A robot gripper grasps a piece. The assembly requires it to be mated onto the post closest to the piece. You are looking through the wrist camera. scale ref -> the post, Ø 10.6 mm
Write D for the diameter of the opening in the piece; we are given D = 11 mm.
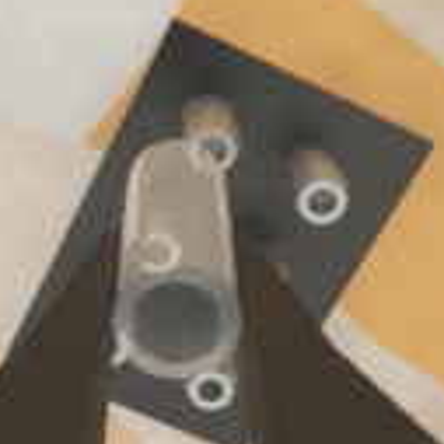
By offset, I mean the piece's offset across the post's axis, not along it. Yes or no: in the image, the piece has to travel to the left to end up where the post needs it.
No
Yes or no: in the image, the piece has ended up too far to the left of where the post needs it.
Yes
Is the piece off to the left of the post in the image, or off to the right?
It's off to the left.
